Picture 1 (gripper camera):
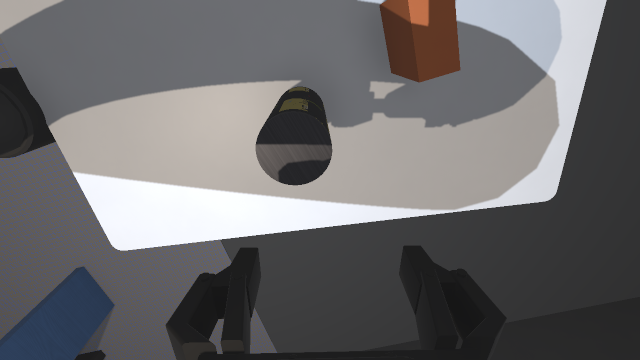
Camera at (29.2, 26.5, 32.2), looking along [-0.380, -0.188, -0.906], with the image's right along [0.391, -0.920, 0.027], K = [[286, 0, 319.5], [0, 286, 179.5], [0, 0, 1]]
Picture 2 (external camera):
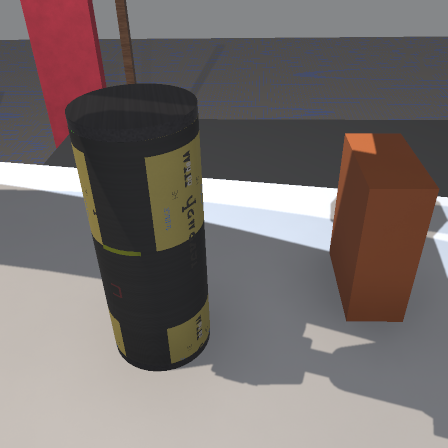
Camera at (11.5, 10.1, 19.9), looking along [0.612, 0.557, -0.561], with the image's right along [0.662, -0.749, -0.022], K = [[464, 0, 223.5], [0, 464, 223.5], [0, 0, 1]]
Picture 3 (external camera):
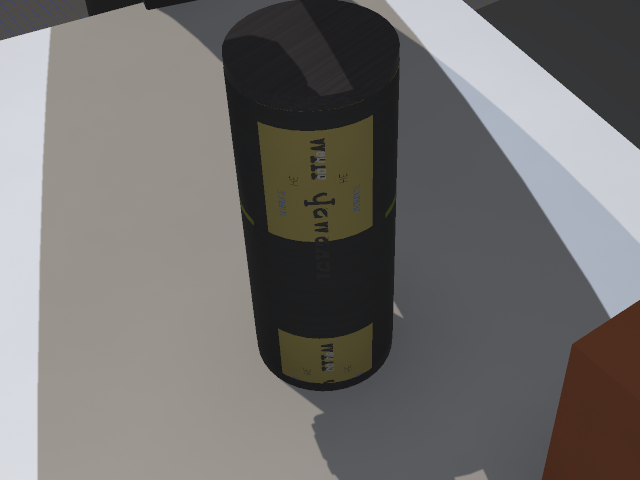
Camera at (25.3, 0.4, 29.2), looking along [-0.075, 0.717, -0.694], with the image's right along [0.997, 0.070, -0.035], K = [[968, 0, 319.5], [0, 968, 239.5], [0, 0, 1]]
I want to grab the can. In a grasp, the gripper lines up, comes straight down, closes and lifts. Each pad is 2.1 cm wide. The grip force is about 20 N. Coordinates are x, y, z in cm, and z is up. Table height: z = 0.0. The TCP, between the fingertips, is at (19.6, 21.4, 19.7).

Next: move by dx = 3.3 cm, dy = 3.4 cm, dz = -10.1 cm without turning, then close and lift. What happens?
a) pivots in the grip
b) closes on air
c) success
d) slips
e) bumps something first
c

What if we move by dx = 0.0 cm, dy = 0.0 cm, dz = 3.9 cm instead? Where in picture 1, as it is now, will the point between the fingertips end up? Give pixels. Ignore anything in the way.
(336, 323)

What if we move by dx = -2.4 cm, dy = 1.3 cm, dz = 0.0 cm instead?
(294, 285)
